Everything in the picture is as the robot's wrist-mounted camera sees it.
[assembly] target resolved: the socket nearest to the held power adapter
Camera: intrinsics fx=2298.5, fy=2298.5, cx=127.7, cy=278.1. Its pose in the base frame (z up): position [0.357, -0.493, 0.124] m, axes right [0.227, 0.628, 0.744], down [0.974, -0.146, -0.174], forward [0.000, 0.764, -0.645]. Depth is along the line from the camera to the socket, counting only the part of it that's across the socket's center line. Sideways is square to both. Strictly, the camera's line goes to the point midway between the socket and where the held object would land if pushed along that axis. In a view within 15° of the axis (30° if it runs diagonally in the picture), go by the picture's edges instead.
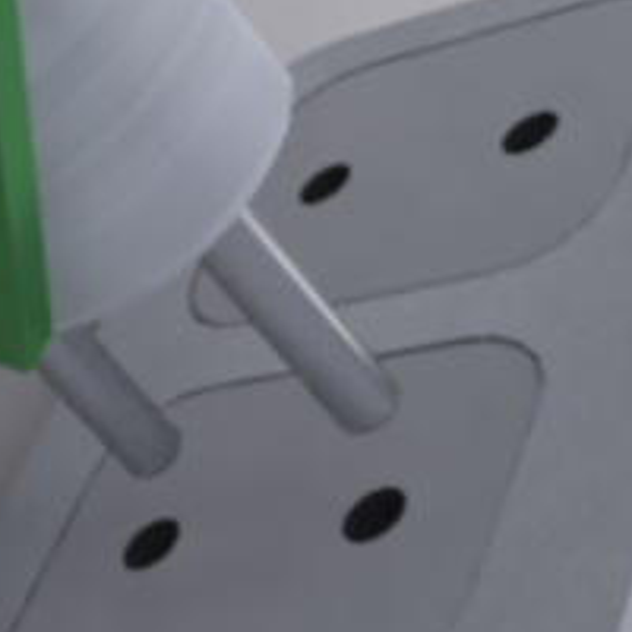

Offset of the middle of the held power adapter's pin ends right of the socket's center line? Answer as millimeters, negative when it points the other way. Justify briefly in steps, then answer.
Tip at (263, 437), socket at (258, 530)
Gap along the axis ≈ 7.8 mm
Pushed straight in, it lands at (326, 517)
Its miss has a component of 60.9 px right
Scale that way ≈ 15.17 px/mm
Offset = 60.9 / 15.17 = 4.0 mm
Answer: 4.0
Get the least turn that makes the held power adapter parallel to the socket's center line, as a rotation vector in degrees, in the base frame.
[-3, 4, 1]
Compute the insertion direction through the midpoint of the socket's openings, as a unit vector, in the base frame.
[0.81, 0.59, 0.00]
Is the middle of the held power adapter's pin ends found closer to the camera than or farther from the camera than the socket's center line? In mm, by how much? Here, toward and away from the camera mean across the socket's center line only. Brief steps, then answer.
Tip at (263, 437), socket at (258, 530)
Gap along the axis ≈ 7.8 mm
Pushed straight in, it lands at (326, 517)
Its miss has a component of 32.2 px closer to the camera
Scale that way ≈ 8.55 px/mm
Offset = 32.2 / 8.55 = 3.8 mm
Answer: 3.8 mm closer
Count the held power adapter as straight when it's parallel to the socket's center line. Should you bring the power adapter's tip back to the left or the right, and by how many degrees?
The left, 3°
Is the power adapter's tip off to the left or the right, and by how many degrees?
The right, 3°
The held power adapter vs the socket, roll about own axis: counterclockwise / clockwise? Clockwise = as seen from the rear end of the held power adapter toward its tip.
Clockwise
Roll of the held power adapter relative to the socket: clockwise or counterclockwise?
Clockwise
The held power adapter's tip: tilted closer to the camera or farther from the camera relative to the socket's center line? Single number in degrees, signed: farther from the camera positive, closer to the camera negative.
-4
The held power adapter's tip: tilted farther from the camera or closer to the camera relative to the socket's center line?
Closer
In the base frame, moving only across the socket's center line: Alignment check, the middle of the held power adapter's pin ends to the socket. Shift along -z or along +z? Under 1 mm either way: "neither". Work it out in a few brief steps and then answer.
Move right ≈ -4.0 mm, along [-0.43, 0.59, 0.68]
Move farther from the camera ≈ 3.8 mm, along [-0.40, 0.55, -0.73]
z: -4.0 × 0.68 + 3.8 × -0.73 = -5.5 mm
Answer: -z
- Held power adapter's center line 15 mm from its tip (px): (119, 273)
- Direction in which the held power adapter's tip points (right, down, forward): [0.61, 0.70, 0.38]
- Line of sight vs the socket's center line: 56 deg
